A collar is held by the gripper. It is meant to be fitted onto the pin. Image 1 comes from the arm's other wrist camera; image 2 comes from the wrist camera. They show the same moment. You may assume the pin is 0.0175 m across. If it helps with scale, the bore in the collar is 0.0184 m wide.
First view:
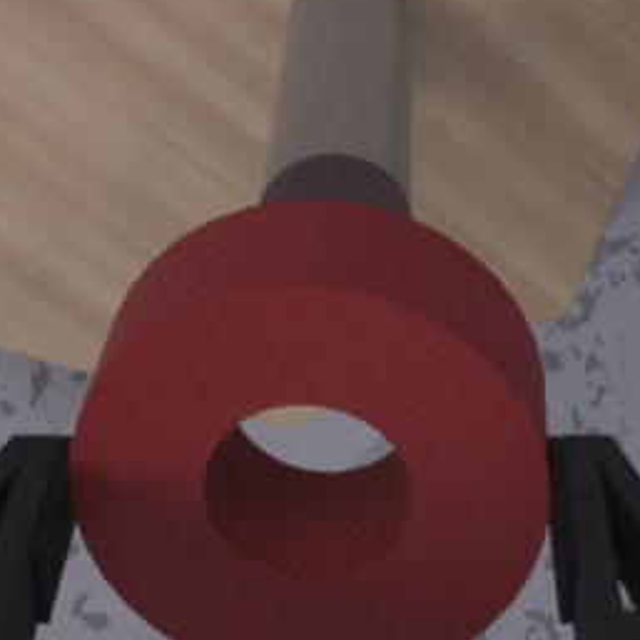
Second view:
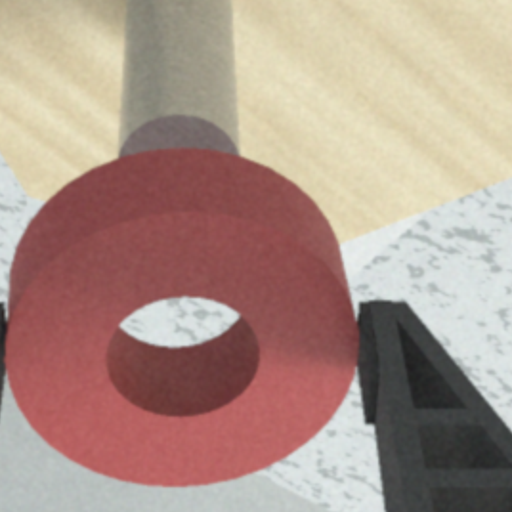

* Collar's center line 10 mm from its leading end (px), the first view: [312, 464]
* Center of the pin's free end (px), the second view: [178, 169]
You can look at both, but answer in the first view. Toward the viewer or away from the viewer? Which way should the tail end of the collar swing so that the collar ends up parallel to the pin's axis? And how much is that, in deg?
Away, 0.4°
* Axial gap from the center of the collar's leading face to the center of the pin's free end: 29 mm
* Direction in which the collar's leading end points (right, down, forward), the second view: [-0.05, -0.62, 0.78]
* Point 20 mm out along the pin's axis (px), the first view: [326, 334]
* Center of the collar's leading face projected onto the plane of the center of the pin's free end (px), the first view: [336, 223]
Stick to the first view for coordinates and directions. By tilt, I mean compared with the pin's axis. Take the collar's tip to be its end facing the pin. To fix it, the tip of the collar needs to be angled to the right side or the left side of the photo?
It needs to be angled to the left side.
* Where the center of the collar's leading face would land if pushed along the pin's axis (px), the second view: [177, 168]
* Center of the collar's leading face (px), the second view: [177, 289]
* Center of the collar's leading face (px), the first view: [323, 391]
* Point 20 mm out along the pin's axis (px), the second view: [178, 251]
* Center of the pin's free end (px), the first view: [334, 222]
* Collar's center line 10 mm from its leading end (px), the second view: [181, 339]
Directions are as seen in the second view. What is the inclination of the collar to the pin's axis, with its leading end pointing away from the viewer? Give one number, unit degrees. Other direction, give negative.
-0.6
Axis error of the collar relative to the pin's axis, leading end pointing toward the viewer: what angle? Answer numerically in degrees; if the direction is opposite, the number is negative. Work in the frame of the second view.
+0.6
